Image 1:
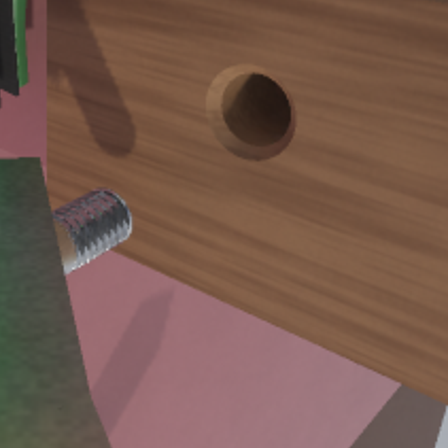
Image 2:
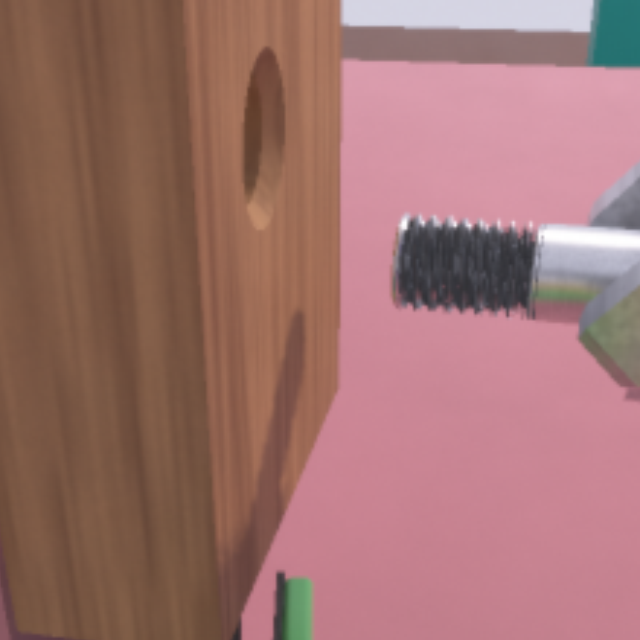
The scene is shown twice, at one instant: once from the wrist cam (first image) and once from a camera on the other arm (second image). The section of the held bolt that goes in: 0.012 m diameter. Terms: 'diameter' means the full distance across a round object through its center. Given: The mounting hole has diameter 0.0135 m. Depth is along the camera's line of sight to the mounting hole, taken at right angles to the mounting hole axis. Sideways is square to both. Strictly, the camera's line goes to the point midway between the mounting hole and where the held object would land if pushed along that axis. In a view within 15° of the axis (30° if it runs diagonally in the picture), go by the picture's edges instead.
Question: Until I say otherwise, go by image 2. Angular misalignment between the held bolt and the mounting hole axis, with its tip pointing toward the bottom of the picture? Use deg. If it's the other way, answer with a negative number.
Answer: 0

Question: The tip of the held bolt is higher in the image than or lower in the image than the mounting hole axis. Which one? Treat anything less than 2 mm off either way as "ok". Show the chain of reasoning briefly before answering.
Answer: Tip at [399, 261], mounting hole at [264, 140]
Gap along the axis ≈ 10.7 mm
Pushed straight in, it lands at [315, 255]
Its miss has a component of 109.3 px toward the bottom of the picture
Scale that way ≈ 9.18 px/mm
Offset = 109.3 / 9.18 = 11.9 mm
Answer: lower

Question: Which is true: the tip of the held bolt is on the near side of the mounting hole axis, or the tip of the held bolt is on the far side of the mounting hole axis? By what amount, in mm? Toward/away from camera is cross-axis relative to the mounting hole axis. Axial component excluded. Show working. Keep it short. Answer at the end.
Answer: Image 2: tip at [399, 261], mounting hole at [264, 140]
Image 1: tip at [110, 214], mounting hole at [248, 113]
Let g be the gap along the axis, d the offset away from image 2's camera, and s the offset downward in image 2
s ≈ 11.9 mm
In image 2 it looks 17.3 mm out along the axis: 0.97 g + 0.24 d - 0.01 s = 17.3
In image 1 it looks 31.9 mm out along the axis: 0.58 g + 0.71 d + 0.4 s = 31.9
Solving: g = 10.7 mm, d = 29.5 mm
Answer: 29.5 mm to the far side

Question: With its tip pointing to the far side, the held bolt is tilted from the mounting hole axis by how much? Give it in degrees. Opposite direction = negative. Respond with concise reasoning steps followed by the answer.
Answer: If it were straight, the held bolt would be seen about 83° from end-on
It's seen about 81° from end-on
Its back end leans 83 - 81 = 2° to the near side, so its tip points to the far side
Answer: 2
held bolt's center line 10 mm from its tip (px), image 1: [77, 232]
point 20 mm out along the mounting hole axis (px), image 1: [182, 150]
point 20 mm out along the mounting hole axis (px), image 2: [464, 152]
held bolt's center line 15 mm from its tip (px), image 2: [520, 271]
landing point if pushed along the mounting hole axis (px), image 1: [143, 195]

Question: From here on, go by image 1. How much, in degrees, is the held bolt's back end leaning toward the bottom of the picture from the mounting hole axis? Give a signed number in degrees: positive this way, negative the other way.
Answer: -1

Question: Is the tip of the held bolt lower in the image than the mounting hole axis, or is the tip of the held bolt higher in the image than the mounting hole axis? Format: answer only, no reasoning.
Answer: lower

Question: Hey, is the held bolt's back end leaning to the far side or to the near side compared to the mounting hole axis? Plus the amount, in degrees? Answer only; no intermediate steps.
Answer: 2° to the near side
